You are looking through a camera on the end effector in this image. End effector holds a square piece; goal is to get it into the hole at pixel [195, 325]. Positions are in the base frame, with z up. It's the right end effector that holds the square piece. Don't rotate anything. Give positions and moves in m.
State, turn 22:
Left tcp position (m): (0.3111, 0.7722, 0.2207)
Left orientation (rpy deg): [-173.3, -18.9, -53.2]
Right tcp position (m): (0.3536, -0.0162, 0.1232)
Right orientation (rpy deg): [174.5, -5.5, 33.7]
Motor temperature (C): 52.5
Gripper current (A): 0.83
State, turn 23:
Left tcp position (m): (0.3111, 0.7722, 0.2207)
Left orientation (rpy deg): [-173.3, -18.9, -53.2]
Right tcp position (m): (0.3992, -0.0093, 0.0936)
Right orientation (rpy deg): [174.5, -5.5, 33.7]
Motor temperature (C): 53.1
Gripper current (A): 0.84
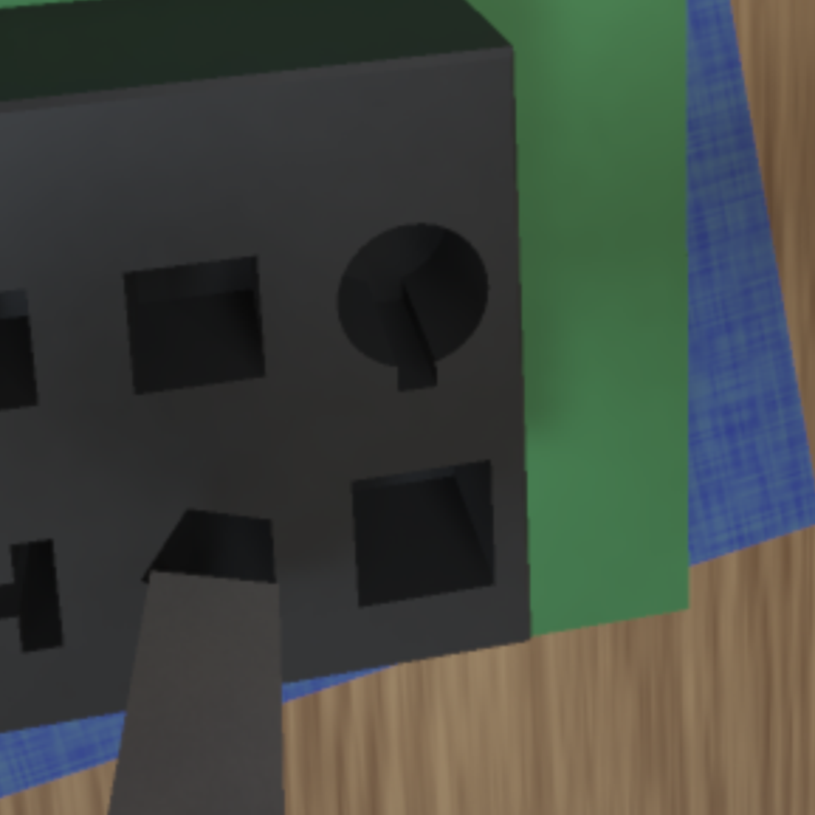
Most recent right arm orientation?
[174.5, -5.5, 33.7]

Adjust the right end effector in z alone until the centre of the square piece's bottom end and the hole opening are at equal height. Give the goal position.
(0.3992, -0.0093, 0.0804)
